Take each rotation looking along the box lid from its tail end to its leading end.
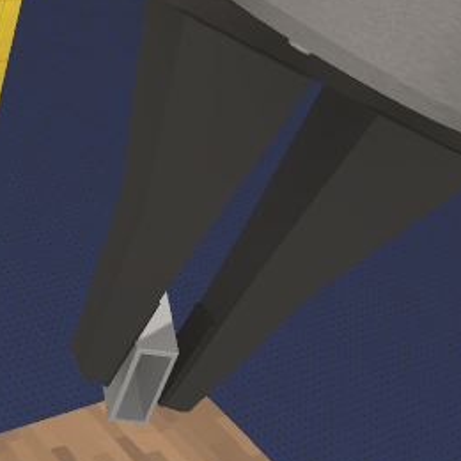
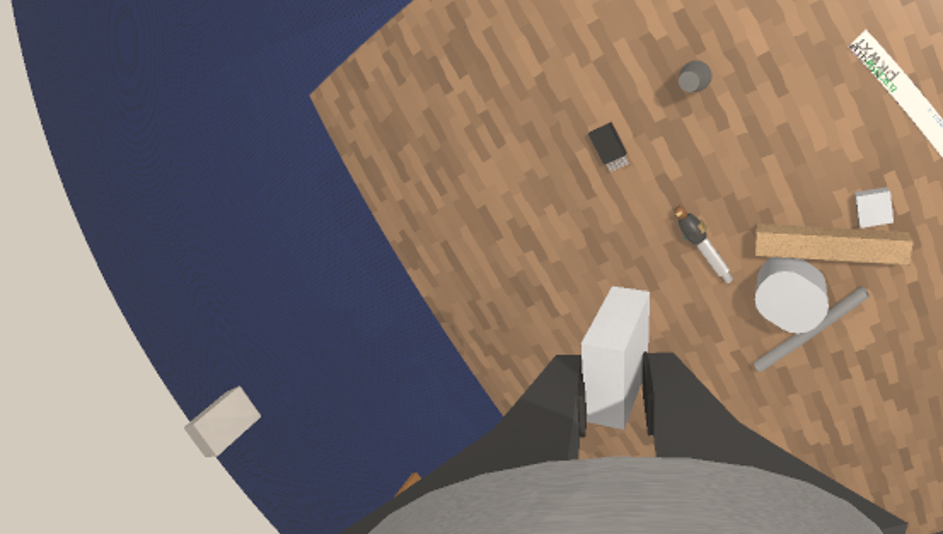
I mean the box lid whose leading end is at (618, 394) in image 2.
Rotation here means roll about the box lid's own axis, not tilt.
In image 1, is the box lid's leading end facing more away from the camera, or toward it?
toward
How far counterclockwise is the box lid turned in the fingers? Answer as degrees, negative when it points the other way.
-17
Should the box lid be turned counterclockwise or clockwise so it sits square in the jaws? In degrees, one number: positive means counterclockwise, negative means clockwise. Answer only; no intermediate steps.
17
